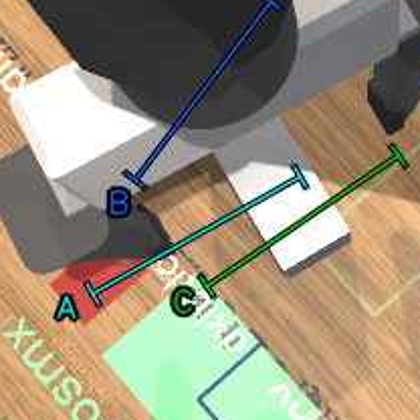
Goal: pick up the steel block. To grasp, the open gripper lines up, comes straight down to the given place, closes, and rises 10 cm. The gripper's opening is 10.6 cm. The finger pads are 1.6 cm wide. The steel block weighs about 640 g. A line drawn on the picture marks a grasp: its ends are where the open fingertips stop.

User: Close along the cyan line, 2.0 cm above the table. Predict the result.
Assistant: A finger hits the steel block on the way in.
